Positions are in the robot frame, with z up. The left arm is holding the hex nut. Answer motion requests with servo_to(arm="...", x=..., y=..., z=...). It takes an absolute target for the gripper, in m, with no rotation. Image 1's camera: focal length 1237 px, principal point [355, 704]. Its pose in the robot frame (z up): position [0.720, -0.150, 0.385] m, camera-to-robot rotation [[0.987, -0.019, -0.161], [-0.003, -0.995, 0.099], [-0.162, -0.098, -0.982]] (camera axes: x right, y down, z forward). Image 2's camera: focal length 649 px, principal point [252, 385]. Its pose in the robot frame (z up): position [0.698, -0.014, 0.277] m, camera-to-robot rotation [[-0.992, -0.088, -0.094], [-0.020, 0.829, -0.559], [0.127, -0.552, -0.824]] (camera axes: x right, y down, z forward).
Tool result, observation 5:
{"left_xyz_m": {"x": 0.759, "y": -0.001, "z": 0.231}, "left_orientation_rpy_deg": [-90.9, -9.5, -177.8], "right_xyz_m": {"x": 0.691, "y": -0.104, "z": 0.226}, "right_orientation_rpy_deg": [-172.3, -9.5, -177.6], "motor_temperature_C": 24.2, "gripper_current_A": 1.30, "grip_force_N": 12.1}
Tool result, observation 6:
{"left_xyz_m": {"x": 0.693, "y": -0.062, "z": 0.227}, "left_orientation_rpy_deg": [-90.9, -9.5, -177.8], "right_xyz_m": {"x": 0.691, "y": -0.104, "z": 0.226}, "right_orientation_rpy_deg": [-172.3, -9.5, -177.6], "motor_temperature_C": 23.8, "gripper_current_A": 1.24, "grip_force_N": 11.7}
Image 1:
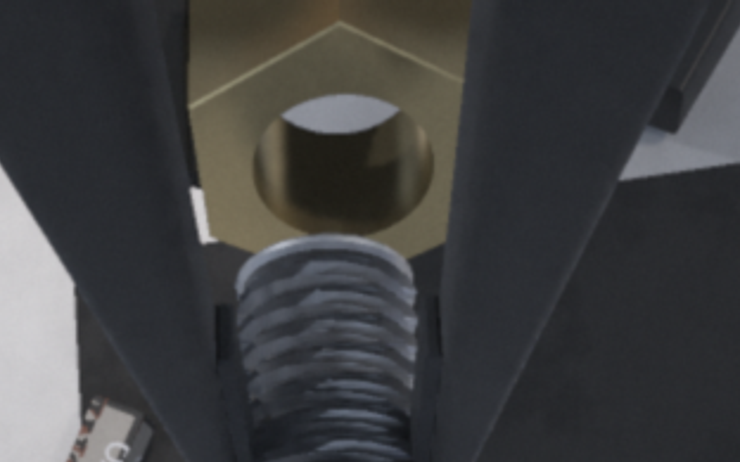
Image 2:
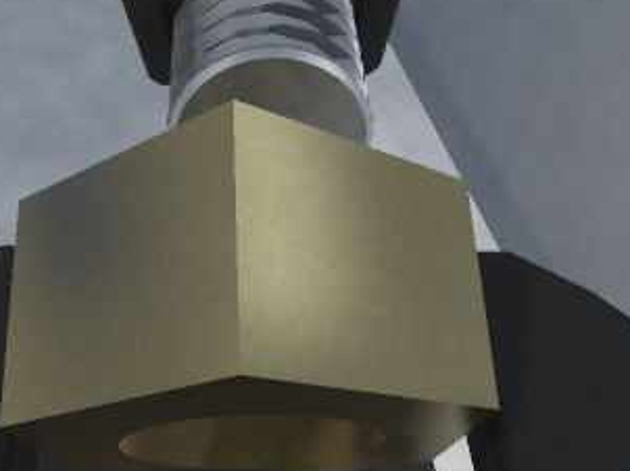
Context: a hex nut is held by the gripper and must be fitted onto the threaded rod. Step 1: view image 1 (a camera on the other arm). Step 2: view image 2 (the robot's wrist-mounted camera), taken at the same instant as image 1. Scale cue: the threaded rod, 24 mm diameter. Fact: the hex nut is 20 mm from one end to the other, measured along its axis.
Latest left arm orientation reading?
[-90.9, -9.5, -177.8]

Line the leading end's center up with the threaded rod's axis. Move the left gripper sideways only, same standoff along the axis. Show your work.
Now at {"x": 0.693, "y": -0.062, "z": 0.227}
Move by {"x": -0.003, "y": 0.000, "z": 0.001}
x: 0.693 - 0.003 = 0.690
y: -0.062 + 0.000 = -0.062
z: 0.227 + 0.001 = 0.228
Answer: servo_to(arm="left", x=0.690, y=-0.062, z=0.228)

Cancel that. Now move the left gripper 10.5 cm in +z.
servo_to(arm="left", x=0.693, y=-0.062, z=0.332)
